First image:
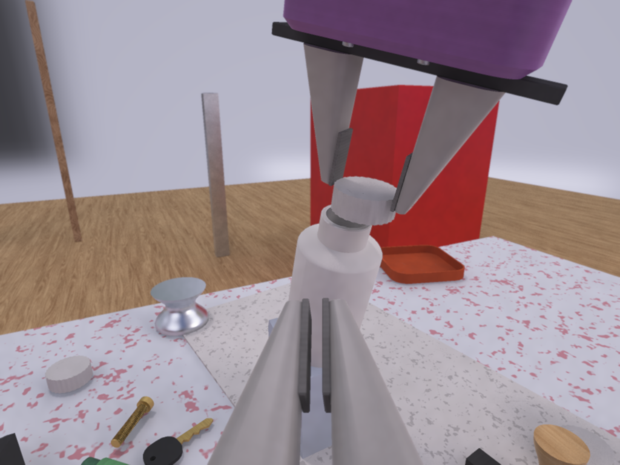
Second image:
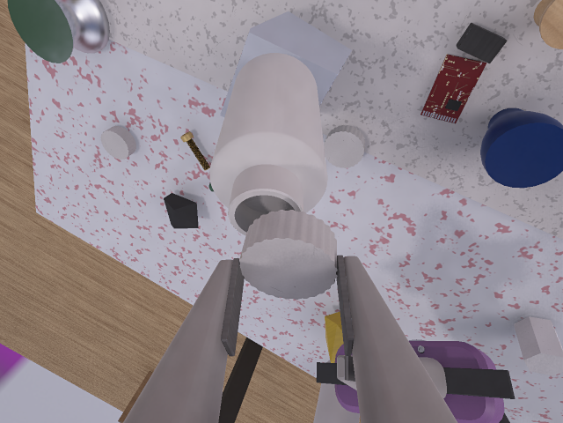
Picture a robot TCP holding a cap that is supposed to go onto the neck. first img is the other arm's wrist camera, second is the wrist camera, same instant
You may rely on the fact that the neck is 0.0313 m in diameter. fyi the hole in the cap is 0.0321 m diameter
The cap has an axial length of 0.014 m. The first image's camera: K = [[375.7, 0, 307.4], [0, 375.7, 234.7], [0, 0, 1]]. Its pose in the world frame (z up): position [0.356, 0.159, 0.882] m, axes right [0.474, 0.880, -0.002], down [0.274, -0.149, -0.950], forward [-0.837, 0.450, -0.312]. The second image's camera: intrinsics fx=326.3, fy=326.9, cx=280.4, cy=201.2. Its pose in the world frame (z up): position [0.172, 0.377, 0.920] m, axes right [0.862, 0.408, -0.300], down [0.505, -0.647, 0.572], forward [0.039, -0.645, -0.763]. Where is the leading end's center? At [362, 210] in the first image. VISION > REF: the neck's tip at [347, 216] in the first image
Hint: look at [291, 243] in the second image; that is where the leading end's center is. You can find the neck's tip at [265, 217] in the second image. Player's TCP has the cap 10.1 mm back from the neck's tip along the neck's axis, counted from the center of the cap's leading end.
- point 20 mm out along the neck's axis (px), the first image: [354, 186]
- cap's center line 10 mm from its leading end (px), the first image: [365, 194]
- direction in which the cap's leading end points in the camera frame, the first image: [-0.10, 0.88, 0.47]
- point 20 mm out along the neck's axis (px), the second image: [262, 257]
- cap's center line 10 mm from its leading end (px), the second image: [288, 263]
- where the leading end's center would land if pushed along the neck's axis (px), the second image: [291, 224]
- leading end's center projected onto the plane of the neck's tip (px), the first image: [358, 225]
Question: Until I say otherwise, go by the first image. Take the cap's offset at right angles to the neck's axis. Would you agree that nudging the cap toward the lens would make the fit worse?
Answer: Yes
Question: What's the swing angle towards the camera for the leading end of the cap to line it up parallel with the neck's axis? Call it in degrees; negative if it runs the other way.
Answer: -5
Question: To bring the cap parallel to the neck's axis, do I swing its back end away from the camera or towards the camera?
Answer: towards
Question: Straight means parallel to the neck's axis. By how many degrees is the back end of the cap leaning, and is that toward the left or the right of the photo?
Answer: 3°, toward the left.
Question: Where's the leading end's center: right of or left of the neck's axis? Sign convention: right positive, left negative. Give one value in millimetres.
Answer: 7.9
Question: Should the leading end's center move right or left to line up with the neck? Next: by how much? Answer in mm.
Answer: 7.9 mm left
